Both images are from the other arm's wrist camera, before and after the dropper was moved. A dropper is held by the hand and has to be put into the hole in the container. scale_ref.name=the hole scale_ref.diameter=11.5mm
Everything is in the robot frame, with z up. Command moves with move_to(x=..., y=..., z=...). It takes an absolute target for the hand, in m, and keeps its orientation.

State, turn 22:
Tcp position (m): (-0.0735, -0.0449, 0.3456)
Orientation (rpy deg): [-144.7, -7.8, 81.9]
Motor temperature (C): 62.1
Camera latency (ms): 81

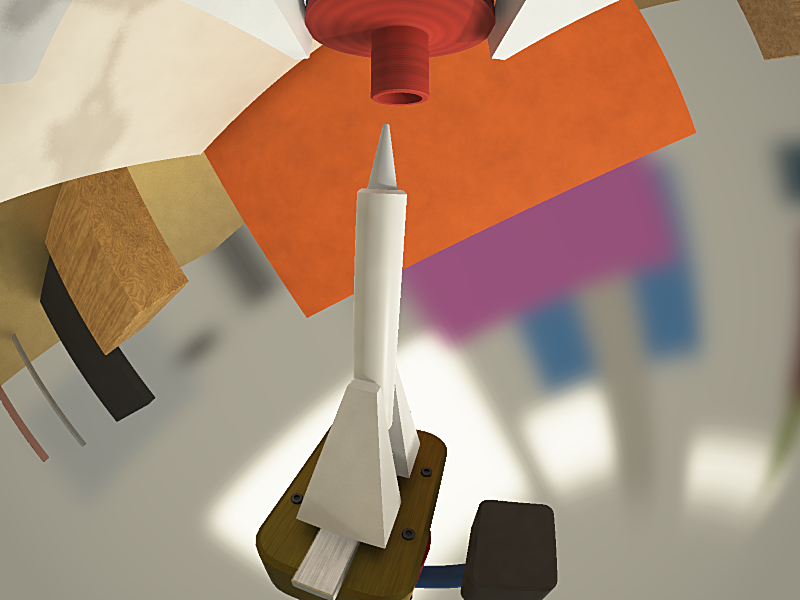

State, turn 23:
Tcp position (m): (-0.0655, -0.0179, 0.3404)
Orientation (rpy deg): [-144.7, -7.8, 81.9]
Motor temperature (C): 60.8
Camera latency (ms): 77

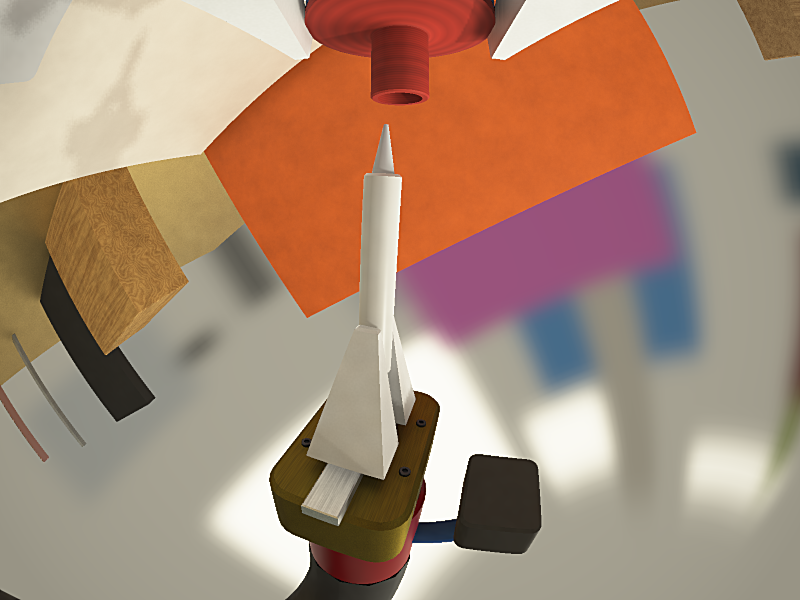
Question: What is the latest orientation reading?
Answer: [-144.7, -7.8, 81.9]
